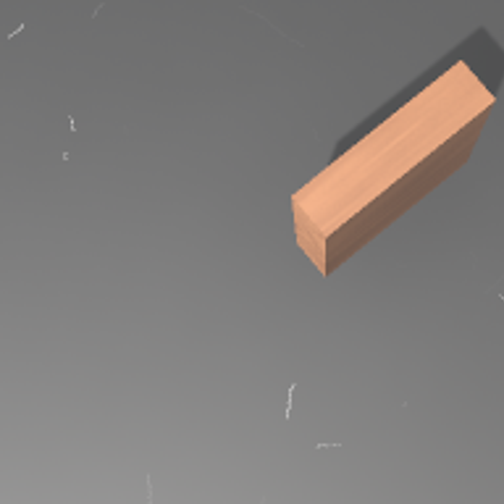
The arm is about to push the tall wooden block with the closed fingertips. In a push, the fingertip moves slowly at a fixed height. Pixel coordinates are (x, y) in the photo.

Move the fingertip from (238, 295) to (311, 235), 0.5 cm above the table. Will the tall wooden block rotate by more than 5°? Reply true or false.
false
